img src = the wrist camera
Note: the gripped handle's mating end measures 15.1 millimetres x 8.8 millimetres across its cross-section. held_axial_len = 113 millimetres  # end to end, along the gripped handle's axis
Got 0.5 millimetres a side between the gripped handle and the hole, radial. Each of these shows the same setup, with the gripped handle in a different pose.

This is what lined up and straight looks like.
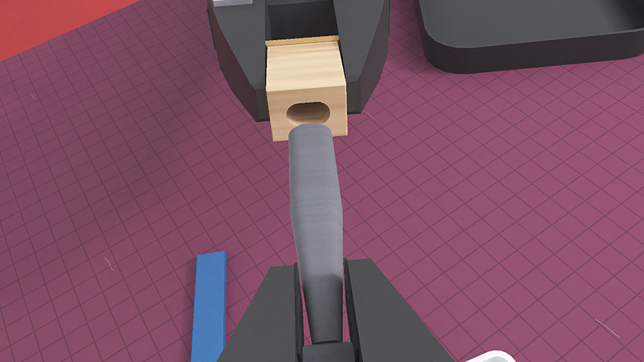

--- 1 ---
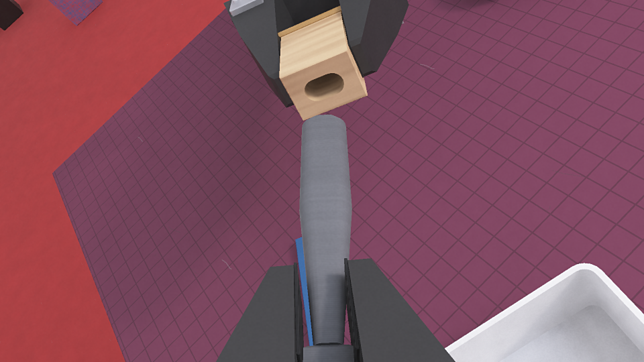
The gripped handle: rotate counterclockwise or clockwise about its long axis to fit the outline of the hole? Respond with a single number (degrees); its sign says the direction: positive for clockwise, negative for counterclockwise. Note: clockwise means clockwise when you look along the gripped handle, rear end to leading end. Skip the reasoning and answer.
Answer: -21

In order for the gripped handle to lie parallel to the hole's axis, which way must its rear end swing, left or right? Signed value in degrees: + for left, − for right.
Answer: -2

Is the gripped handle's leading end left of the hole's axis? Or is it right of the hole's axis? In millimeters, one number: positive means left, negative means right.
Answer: +1.1

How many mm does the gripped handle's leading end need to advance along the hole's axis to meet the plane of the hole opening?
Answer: 29.1 mm

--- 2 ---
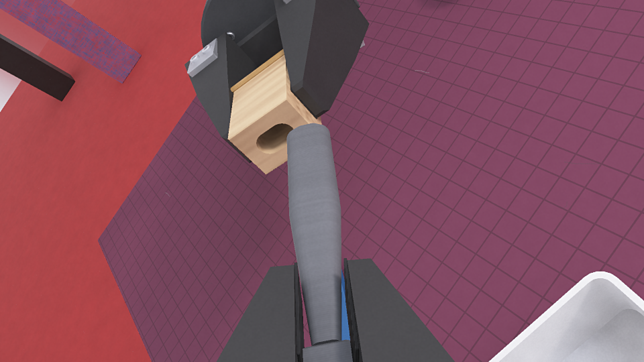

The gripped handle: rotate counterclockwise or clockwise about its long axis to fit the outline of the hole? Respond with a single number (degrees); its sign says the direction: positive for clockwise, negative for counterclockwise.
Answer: -24

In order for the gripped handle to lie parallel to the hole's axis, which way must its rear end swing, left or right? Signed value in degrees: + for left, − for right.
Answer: 0

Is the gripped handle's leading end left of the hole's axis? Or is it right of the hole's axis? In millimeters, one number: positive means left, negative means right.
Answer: -11.7

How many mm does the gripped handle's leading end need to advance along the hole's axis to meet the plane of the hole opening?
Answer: 10.7 mm

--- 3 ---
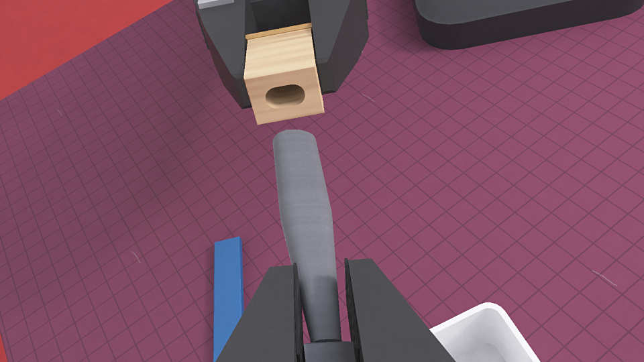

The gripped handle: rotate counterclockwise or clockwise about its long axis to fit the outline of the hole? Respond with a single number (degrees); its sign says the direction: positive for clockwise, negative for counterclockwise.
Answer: -16

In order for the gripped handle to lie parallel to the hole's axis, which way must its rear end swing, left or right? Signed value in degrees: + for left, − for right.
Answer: +4

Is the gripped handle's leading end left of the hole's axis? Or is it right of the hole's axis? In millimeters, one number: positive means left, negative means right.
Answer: -2.6

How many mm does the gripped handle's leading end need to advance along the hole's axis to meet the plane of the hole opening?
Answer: 31.7 mm

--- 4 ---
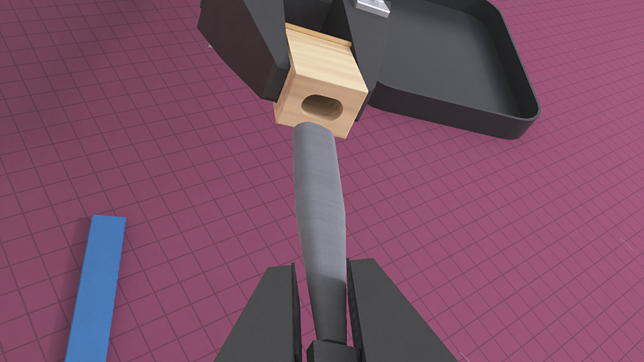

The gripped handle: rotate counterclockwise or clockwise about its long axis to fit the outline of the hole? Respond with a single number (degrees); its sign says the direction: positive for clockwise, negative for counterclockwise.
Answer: -2

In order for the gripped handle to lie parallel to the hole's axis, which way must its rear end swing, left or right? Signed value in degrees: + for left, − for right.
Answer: -5

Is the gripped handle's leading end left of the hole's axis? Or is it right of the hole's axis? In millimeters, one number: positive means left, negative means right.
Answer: +5.4

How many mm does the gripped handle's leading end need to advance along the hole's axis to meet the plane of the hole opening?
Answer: 11.9 mm

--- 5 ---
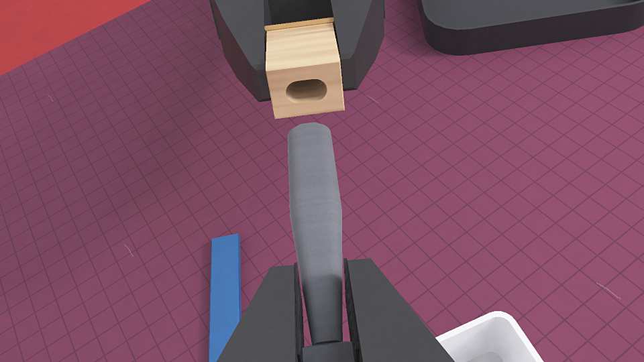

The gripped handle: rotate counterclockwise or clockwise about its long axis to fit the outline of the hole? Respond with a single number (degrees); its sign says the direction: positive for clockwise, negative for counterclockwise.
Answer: 0

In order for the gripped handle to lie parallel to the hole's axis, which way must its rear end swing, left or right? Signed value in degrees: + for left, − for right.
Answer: 0

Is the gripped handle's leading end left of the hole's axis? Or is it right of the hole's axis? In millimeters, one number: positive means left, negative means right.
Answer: +0.4

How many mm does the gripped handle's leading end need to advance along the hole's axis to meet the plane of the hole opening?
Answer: 26.6 mm

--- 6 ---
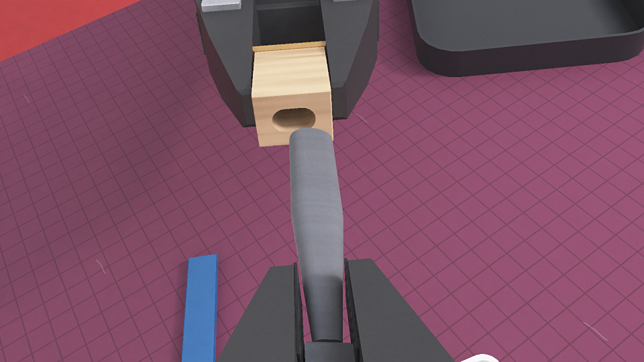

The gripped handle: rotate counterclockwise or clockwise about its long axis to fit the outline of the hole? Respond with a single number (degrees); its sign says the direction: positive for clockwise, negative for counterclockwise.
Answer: -11

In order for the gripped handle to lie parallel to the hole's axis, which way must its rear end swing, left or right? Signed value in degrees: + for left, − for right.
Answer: 0

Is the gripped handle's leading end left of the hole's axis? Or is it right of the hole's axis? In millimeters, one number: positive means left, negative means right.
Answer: -5.6

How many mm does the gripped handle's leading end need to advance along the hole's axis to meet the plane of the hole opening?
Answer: 10.3 mm

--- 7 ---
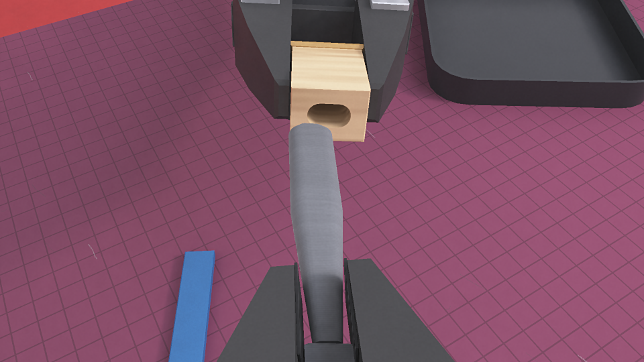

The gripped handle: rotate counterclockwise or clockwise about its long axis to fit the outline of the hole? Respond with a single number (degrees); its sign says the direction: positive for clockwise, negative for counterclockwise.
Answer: -2

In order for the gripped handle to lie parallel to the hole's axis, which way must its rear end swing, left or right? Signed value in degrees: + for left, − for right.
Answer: +2

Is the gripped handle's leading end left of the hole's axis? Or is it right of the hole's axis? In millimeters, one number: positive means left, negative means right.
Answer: +7.1

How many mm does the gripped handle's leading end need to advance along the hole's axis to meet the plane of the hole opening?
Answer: 10.2 mm
